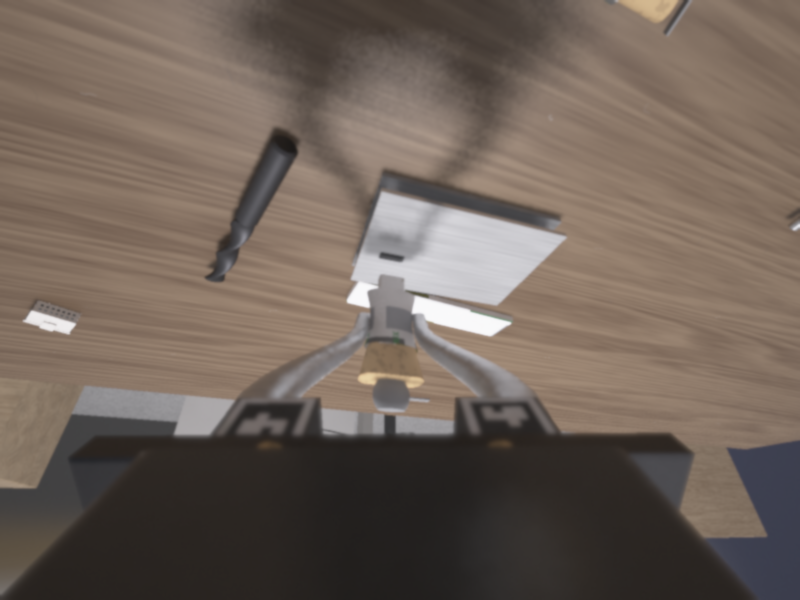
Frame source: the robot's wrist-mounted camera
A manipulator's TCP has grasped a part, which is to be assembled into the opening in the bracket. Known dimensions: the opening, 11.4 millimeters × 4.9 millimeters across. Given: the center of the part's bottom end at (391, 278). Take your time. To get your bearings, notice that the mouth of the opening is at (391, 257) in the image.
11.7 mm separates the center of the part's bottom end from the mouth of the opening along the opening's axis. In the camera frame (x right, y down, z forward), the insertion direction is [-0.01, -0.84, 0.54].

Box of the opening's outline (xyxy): [378, 251, 405, 263]
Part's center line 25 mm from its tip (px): (391, 329)
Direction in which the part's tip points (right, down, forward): [-0.01, -0.84, 0.54]
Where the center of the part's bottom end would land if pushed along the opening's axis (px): (391, 257)
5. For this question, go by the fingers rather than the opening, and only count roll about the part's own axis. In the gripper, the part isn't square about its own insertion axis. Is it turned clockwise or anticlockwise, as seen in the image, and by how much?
clockwise, 17.1°
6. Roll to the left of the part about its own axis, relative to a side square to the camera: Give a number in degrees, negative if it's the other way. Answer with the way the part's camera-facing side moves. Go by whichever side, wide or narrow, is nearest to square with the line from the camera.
-16.6
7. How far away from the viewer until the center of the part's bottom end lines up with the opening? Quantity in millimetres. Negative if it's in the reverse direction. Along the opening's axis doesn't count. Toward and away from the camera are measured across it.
0
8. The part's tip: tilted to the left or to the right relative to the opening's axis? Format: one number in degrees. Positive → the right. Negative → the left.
-0.2
